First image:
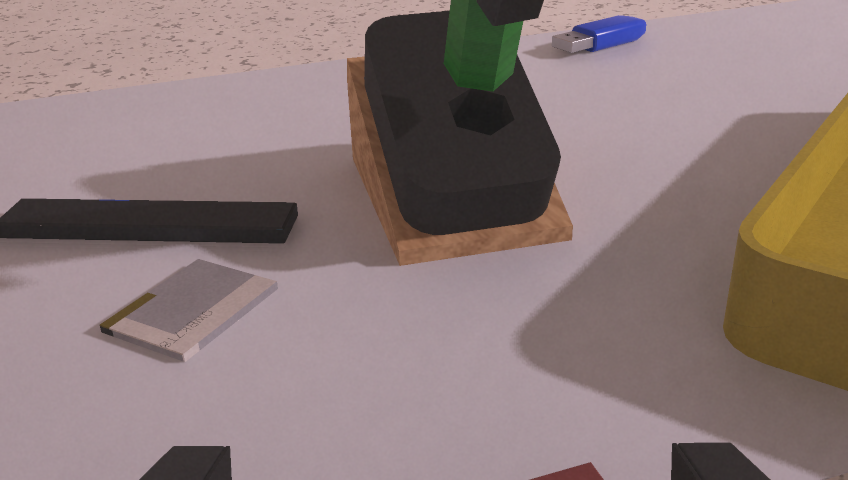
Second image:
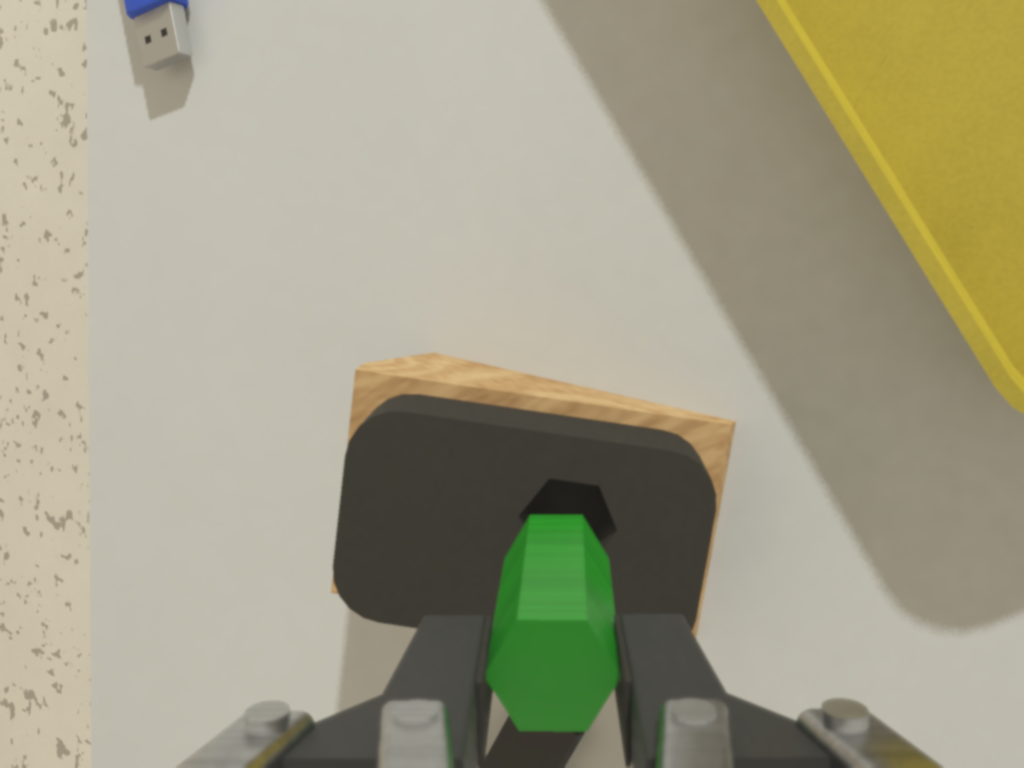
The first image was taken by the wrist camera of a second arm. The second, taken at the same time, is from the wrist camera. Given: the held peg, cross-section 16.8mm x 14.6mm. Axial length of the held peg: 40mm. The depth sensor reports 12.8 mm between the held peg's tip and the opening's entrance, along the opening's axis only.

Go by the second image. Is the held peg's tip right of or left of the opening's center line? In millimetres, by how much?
left, 2 mm
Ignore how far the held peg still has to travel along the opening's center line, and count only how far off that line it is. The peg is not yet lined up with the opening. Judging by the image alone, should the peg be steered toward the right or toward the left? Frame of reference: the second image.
Toward the right
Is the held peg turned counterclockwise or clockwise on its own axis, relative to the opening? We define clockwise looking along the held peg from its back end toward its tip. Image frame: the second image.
counterclockwise
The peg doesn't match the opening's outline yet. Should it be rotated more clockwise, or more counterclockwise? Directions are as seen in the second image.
It should be rotated more clockwise.
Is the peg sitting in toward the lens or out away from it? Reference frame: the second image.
out
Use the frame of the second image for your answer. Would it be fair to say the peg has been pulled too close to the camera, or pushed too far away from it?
pushed
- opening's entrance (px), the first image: (481, 110)
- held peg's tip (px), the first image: (478, 68)
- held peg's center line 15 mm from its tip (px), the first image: (486, 17)
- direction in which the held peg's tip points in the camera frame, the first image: [-0.07, 0.61, 0.79]
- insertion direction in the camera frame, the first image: [-0.07, 0.61, 0.79]
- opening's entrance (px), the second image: (567, 523)
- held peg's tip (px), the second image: (556, 558)
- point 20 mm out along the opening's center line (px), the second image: (567, 564)
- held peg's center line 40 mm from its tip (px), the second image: (552, 674)
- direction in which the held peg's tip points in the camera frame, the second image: [0.04, -0.18, 0.98]
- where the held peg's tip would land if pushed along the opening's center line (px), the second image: (557, 532)
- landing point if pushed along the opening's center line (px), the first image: (472, 107)
